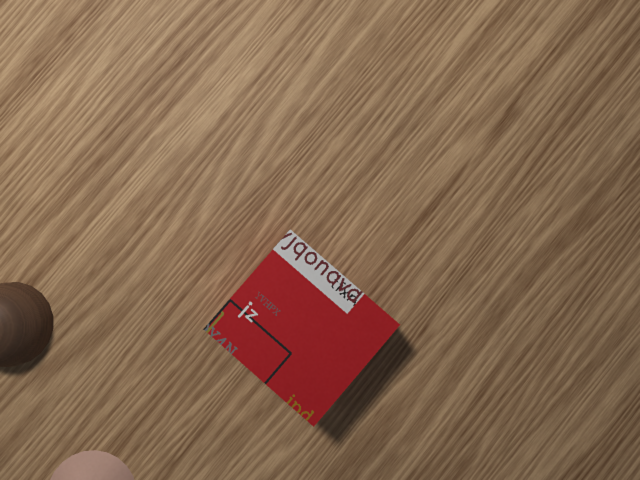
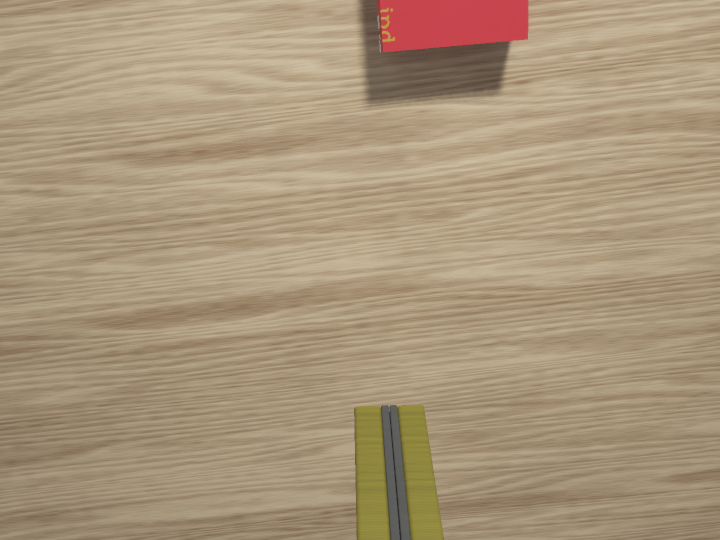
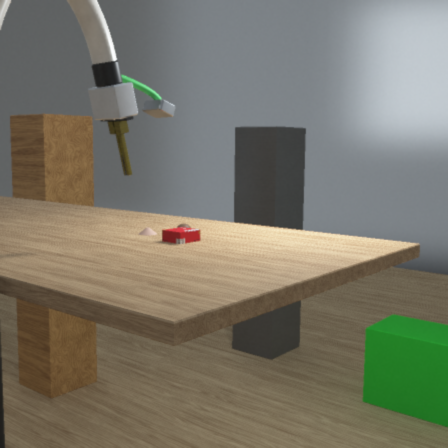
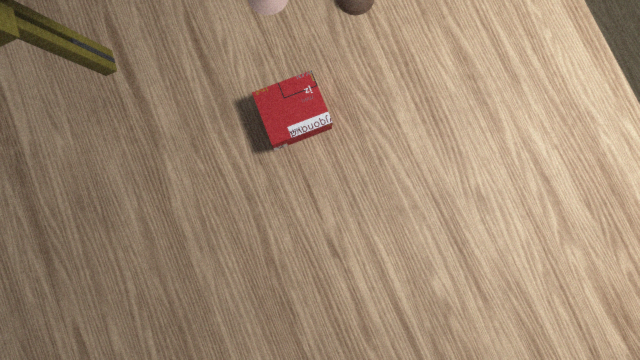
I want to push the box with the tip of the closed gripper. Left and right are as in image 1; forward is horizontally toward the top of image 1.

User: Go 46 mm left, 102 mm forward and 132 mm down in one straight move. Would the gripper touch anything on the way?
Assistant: Yes.
